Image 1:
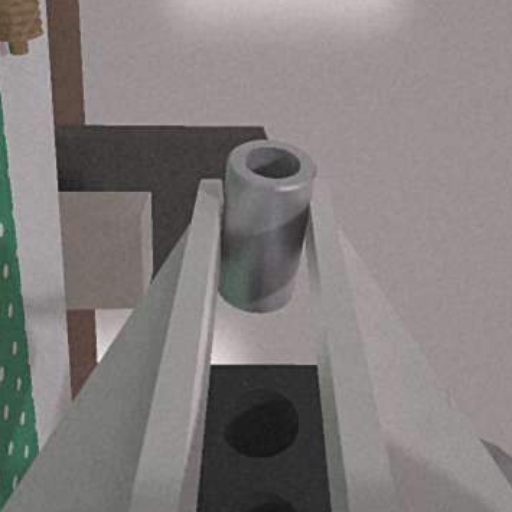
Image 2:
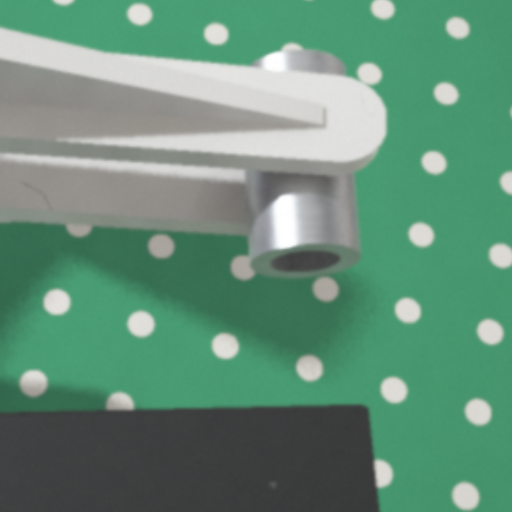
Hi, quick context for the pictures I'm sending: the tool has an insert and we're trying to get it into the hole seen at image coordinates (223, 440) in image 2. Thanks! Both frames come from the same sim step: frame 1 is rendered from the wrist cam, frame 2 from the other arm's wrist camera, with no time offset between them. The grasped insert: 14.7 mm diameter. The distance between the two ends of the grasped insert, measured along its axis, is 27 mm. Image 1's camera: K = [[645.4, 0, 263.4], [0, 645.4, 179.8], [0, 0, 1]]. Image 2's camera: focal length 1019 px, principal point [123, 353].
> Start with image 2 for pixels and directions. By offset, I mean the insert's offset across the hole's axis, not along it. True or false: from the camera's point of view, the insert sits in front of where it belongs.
False

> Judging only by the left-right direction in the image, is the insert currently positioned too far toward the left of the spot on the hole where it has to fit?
No

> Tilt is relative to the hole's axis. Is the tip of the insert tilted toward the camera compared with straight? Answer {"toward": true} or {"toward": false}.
{"toward": false}
